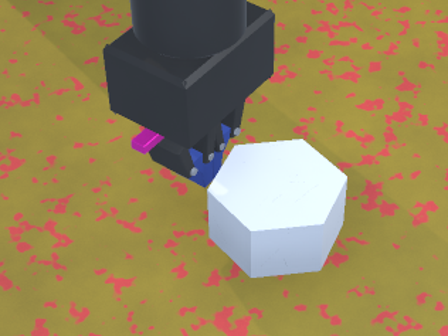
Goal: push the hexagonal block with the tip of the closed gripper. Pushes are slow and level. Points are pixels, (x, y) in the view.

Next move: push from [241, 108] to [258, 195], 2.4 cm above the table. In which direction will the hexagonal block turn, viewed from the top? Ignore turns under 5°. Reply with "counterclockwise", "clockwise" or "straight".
counterclockwise
